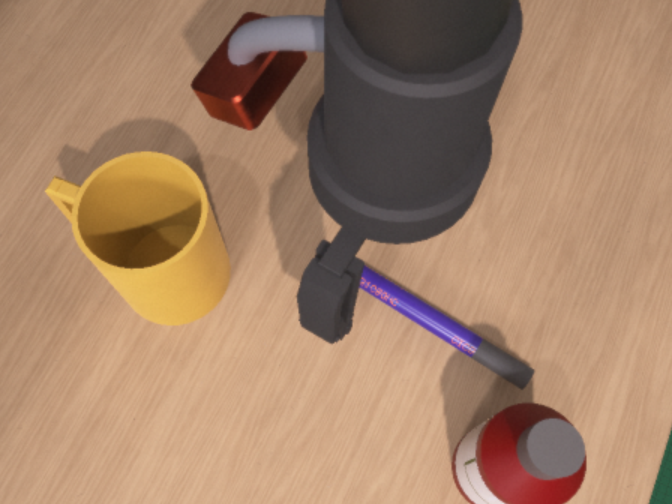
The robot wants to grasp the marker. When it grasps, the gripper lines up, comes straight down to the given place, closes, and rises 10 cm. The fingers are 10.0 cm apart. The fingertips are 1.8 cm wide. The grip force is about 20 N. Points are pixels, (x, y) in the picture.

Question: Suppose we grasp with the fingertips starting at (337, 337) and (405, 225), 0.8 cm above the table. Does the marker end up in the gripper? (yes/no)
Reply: yes
